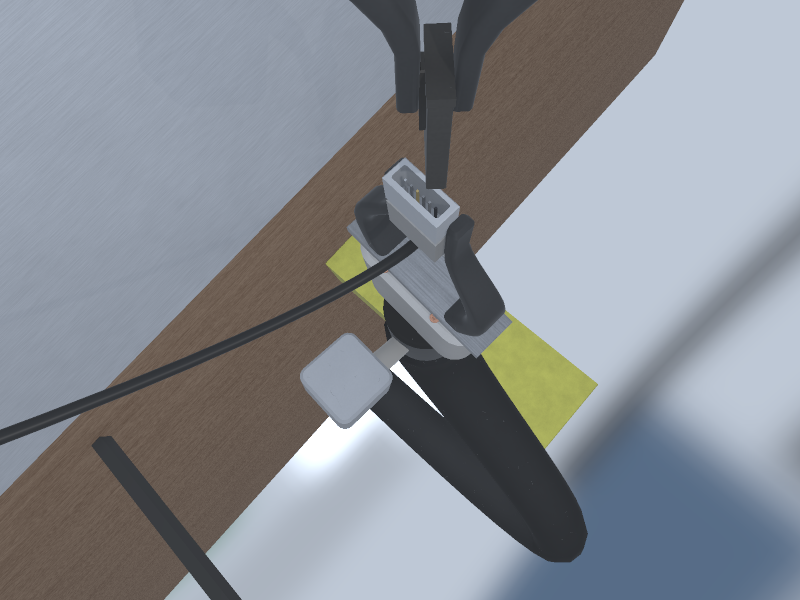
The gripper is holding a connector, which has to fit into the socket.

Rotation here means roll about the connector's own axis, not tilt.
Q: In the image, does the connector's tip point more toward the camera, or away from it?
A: Away

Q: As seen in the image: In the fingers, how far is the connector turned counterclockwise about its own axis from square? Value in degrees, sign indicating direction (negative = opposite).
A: 0
